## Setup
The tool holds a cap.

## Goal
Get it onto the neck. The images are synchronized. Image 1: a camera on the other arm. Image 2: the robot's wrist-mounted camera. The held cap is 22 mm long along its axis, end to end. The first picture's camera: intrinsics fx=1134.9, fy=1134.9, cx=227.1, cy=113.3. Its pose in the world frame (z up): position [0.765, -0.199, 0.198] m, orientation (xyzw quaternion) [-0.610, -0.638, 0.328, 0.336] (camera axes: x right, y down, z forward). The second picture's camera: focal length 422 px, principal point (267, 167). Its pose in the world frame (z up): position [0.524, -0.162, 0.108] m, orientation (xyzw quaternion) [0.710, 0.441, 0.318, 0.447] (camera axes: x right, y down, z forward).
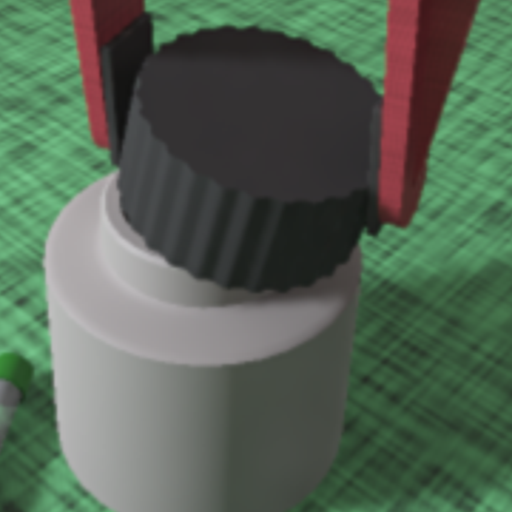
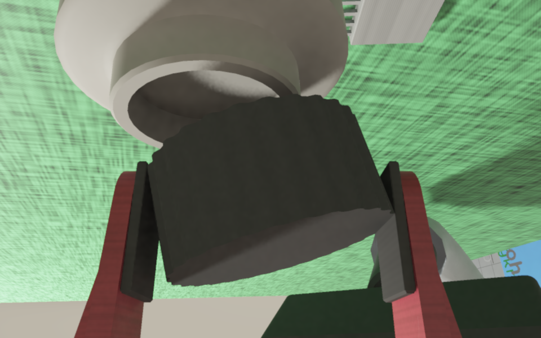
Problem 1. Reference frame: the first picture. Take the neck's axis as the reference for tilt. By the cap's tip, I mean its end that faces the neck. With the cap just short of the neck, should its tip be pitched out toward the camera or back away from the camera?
Out toward the camera
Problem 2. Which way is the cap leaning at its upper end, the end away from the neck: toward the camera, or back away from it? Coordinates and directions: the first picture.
Toward the camera
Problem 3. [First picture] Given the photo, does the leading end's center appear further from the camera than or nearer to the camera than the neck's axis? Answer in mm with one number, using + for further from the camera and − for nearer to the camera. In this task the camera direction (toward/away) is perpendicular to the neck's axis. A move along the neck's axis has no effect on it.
-8.3
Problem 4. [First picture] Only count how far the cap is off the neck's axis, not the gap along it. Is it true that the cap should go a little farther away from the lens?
Yes
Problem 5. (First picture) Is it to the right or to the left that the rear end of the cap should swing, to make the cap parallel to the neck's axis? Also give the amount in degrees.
left, 11°
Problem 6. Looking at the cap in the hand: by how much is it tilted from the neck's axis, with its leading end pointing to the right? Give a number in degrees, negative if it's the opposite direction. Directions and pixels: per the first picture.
-11
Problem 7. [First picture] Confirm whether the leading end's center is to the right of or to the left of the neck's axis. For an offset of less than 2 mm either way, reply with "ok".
right
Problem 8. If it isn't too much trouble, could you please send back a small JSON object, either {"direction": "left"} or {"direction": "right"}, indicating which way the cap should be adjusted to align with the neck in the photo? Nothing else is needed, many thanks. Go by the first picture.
{"direction": "left"}
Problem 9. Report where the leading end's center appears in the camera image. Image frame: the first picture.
(240, 196)
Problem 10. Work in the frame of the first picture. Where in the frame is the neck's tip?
(205, 198)
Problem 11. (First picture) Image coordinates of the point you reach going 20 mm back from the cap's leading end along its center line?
(265, 115)
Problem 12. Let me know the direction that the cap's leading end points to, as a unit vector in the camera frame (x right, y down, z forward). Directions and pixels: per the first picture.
[-0.21, 0.75, 0.63]
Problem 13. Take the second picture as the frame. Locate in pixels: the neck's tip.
(208, 117)
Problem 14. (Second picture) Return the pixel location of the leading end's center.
(254, 155)
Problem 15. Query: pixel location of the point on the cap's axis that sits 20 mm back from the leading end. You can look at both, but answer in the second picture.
(279, 242)
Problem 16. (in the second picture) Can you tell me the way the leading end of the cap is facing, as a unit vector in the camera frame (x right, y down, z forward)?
[-0.26, -0.89, 0.37]
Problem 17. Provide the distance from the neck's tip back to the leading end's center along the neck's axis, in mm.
7.4 mm
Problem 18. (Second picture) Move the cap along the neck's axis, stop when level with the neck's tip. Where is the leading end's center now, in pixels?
(253, 125)
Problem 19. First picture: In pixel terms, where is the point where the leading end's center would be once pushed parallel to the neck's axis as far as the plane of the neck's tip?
(239, 227)
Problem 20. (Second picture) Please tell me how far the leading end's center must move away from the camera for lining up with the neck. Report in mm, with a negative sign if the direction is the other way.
-4.1
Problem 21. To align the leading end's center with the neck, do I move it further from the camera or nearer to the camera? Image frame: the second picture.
nearer
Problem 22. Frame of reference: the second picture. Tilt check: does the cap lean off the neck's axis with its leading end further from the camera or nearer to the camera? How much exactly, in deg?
0°
